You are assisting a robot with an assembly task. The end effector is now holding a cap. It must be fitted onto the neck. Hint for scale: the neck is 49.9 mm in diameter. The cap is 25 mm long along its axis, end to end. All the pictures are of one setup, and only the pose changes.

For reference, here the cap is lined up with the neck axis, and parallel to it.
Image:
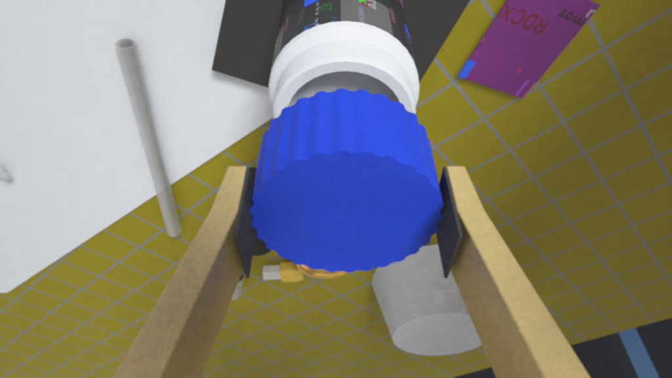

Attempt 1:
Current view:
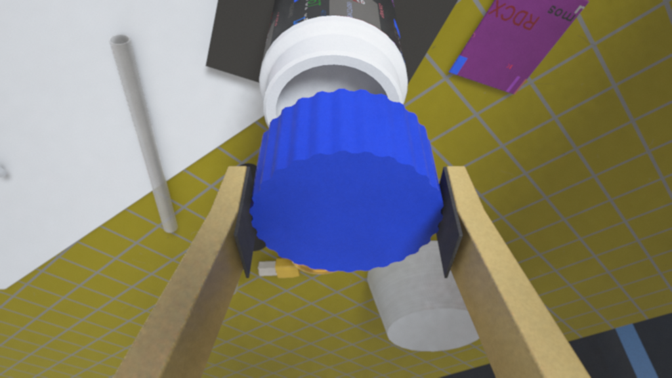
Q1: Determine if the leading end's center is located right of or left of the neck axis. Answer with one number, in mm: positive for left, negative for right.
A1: -3.9
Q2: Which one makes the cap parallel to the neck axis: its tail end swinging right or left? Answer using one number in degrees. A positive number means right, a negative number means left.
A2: 0
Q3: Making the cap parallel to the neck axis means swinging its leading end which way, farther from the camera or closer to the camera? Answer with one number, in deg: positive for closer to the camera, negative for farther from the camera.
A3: 0

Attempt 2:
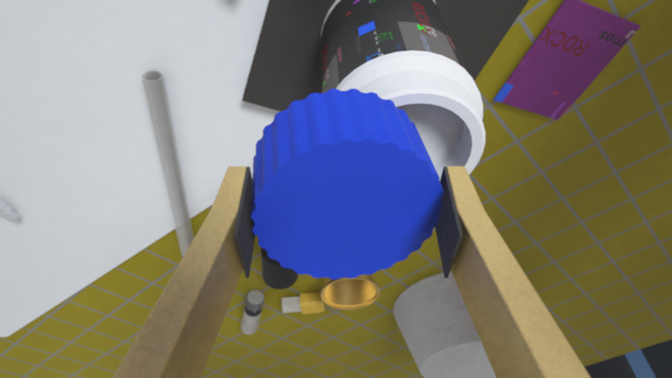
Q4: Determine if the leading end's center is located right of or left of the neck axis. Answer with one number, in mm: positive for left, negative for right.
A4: +23.4
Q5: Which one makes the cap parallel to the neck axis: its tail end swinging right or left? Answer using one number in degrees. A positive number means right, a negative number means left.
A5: -5
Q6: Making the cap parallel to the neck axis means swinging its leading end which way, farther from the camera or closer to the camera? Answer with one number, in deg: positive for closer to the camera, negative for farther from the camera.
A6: +3

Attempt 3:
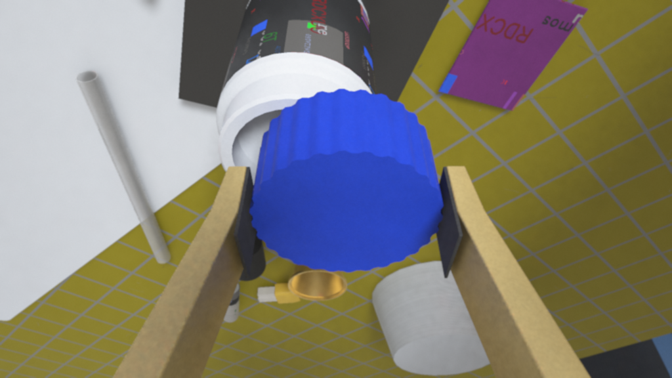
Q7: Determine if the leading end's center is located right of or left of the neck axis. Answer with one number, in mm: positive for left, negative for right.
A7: -15.8
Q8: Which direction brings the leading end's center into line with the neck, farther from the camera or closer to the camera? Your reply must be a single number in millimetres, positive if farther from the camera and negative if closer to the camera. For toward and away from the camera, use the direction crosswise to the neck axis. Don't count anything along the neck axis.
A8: +1.1
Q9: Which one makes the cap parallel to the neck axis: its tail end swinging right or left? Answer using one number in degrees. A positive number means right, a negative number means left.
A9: 0
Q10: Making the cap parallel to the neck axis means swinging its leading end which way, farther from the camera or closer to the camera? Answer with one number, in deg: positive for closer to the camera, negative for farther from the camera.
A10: 0

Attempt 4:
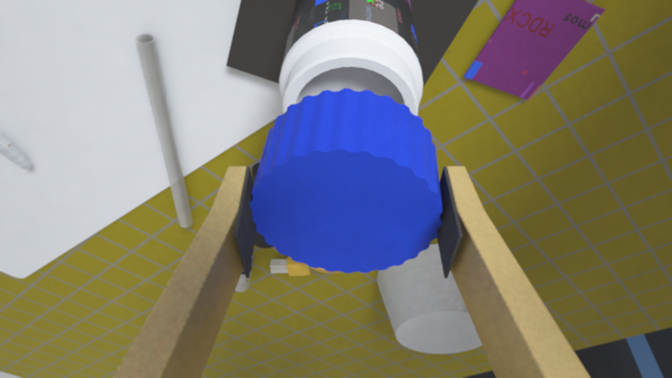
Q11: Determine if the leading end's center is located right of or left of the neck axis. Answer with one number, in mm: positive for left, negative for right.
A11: -0.3
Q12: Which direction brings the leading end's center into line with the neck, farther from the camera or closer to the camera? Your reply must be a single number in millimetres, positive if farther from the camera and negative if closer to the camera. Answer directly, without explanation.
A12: +3.1
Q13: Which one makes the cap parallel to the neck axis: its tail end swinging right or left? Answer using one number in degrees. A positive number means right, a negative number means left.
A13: +2
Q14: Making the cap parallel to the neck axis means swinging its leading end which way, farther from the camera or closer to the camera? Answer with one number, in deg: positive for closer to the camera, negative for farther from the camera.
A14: 0
